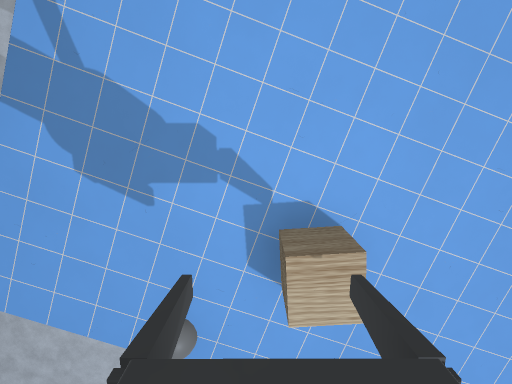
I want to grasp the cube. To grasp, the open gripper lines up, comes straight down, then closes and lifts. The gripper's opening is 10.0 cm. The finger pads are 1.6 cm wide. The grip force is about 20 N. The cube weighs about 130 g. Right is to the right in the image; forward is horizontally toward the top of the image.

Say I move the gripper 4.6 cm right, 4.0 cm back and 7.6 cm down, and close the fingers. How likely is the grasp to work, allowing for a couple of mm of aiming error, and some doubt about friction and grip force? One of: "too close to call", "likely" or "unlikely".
likely

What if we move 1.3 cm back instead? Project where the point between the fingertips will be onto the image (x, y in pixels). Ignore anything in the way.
(271, 304)

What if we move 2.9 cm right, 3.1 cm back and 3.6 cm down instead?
(304, 296)

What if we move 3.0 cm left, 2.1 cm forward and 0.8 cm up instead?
(221, 260)

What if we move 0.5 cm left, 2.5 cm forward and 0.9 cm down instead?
(263, 242)

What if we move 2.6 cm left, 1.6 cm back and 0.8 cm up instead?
(230, 315)

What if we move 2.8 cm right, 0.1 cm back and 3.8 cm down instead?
(304, 260)

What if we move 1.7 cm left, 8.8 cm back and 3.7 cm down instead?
(247, 357)

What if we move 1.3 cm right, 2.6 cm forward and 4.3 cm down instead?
(285, 224)
